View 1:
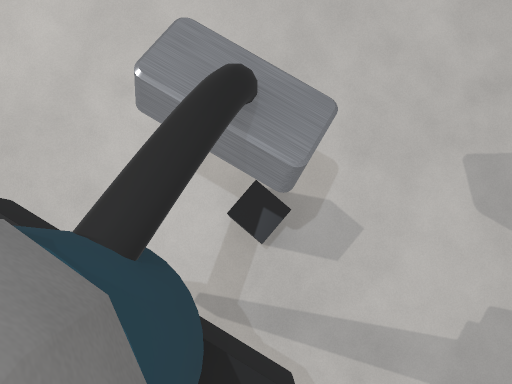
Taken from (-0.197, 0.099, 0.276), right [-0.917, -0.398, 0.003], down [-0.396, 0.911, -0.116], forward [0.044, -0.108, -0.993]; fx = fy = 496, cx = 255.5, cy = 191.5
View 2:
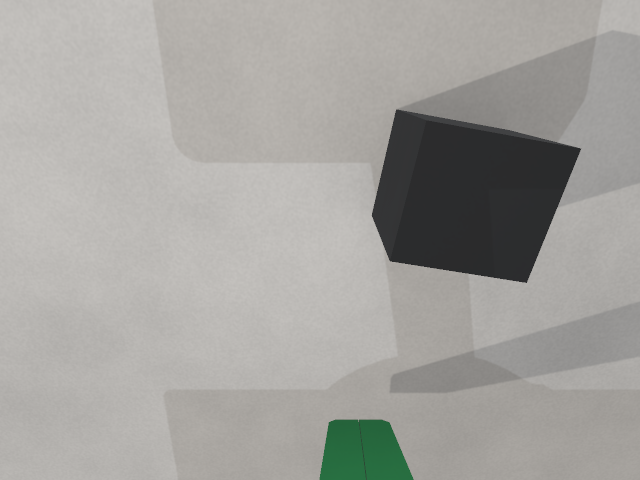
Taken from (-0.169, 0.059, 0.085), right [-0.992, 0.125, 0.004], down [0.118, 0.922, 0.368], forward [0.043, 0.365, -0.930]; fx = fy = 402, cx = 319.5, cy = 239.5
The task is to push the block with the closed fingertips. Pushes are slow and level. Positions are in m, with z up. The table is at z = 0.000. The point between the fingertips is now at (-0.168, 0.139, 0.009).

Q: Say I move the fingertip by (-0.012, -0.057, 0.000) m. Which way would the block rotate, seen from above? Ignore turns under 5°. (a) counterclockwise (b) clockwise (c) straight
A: b
